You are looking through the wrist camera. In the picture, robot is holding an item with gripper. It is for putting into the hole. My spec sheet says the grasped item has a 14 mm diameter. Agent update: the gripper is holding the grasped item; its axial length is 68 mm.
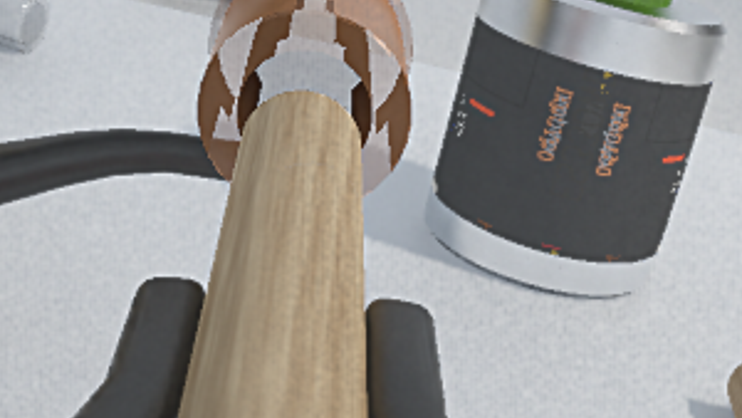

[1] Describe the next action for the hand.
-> It's lined up and straight, so slide it straight in.
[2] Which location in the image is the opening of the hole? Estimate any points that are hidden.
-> [304, 115]
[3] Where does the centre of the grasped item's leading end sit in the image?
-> [300, 147]
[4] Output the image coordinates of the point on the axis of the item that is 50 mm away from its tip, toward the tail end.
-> [277, 375]
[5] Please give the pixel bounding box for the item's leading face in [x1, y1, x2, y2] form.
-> [241, 90, 361, 202]
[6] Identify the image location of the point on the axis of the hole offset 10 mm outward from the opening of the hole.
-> [301, 144]
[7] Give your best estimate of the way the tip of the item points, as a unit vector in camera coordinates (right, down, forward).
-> [0.05, -0.30, 0.95]
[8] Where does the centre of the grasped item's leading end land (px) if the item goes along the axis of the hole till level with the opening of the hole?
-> [304, 114]
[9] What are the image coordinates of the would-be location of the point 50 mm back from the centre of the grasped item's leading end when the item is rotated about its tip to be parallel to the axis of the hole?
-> [277, 376]
